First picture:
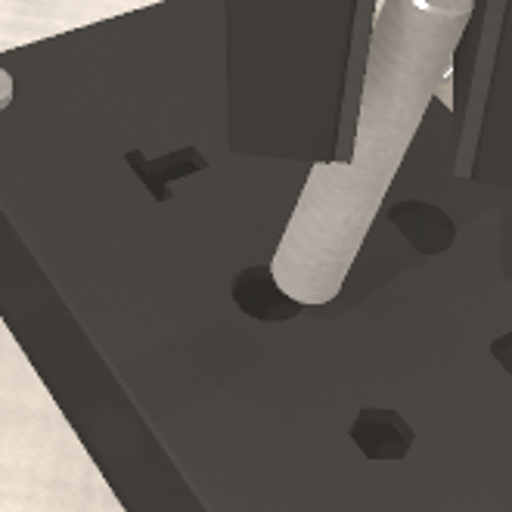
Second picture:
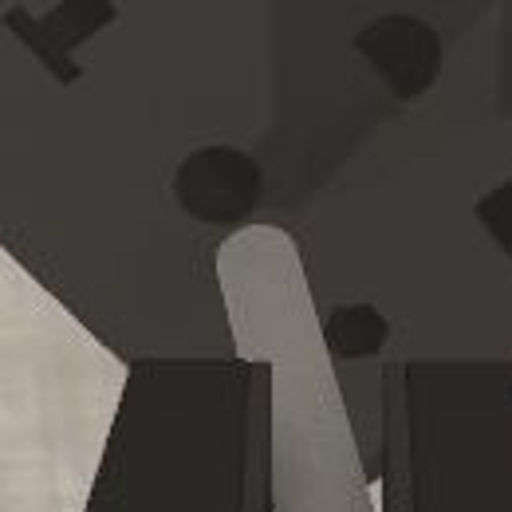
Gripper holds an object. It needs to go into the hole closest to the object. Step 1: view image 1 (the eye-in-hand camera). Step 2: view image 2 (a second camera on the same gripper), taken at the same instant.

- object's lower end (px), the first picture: [305, 276]
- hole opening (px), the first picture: [269, 290]
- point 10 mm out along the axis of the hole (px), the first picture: [282, 217]
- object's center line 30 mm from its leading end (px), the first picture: [405, 55]
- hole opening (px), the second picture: [219, 186]
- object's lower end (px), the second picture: [256, 256]
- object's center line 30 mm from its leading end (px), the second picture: [322, 499]
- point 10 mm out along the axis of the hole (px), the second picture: [219, 248]
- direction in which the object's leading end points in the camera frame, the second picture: [-0.19, -0.64, 0.75]
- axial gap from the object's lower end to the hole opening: 6.1 mm
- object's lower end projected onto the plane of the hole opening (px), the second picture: [255, 218]
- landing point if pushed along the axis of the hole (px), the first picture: [296, 320]
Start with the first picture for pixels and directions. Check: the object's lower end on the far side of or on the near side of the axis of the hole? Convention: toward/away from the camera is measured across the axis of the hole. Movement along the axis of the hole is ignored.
near side
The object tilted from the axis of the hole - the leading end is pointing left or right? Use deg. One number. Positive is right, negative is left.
-8
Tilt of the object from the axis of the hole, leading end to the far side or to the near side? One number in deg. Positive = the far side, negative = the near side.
3
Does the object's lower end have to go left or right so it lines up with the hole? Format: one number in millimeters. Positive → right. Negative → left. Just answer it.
-3.0
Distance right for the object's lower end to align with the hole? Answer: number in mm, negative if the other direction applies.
-3.0
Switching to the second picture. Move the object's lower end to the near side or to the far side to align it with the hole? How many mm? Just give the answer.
near side, 3.0 mm
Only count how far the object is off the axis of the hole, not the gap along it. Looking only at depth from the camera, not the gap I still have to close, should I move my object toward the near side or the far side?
Toward the near side.
